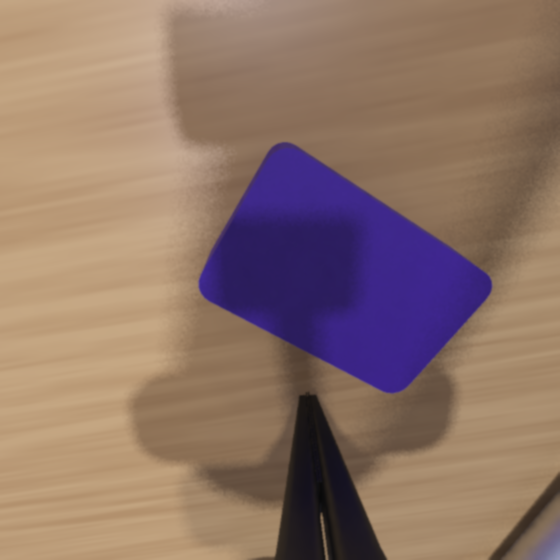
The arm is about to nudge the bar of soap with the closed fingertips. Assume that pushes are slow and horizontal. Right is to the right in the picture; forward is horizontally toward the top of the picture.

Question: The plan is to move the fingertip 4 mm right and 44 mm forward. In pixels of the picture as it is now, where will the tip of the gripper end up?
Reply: (321, 306)

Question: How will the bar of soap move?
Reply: It slides along with almost no turn.
